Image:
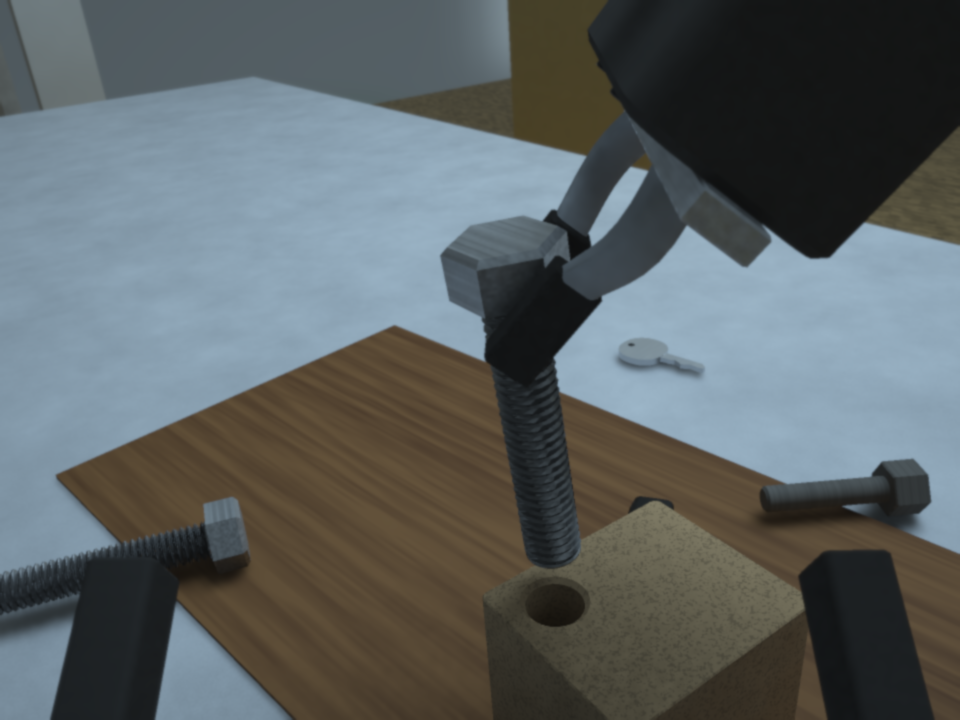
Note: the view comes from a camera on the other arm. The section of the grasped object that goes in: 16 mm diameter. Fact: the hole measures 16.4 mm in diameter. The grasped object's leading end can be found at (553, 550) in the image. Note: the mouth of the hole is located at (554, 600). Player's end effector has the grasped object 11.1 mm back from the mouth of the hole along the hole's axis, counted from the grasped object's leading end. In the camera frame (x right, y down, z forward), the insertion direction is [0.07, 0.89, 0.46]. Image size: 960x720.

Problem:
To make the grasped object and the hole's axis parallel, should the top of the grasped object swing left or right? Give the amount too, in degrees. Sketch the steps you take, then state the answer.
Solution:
Bottom at (553, 550)
50 mm back along its center line: (528, 398)
If it were straight, that would be at (547, 392)
The difference has a component of 19.2 px left
At about 4.04 px/mm, that's 19.2 / 4.04 = 4.8 mm
Its top leans asin(4.8 / 50) = 6° that way, so its bottom points right
=> 6° right
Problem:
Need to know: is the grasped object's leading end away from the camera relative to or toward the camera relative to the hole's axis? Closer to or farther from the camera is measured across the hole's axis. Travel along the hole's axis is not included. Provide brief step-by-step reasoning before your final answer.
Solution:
Bottom at (553, 550), hole at (554, 600)
Gap along the axis ≈ 11.1 mm
Pushed straight in, it lands at (554, 580)
Its miss has a component of 20.0 px away from the camera
Scale that way ≈ 2.54 px/mm
Offset = 20.0 / 2.54 = 7.9 mm
=> Away
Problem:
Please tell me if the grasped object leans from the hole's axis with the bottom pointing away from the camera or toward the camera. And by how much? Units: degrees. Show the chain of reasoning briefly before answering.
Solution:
Bottom at (553, 550)
50 mm back along its center line: (528, 398)
If it were straight, that would be at (547, 392)
The difference has a component of 4.2 px toward the camera
At about 2.02 px/mm, that's 4.2 / 2.02 = 2.1 mm
Its top leans asin(2.1 / 50) = 2° that way, so its bottom points away from the camera
=> 2° away
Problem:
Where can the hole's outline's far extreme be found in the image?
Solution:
(554, 580)
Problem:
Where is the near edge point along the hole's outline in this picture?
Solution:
(555, 623)
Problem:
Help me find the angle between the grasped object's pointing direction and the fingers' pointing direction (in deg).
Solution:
45
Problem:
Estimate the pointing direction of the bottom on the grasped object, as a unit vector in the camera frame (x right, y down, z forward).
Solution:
[0.17, 0.86, 0.48]
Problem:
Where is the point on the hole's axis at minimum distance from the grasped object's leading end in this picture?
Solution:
(553, 569)
